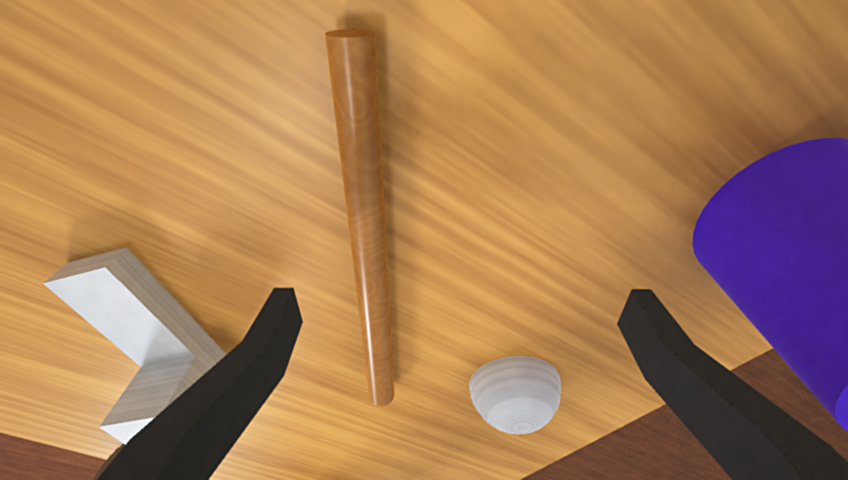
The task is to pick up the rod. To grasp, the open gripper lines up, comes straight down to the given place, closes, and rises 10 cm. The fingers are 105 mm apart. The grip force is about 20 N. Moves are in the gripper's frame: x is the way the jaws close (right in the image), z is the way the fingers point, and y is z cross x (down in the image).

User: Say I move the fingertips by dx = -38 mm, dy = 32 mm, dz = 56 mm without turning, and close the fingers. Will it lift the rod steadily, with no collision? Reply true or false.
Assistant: true

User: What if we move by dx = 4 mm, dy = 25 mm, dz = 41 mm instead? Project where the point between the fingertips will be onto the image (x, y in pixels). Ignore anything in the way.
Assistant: [461, 278]

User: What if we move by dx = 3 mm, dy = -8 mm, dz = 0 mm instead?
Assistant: [471, 287]
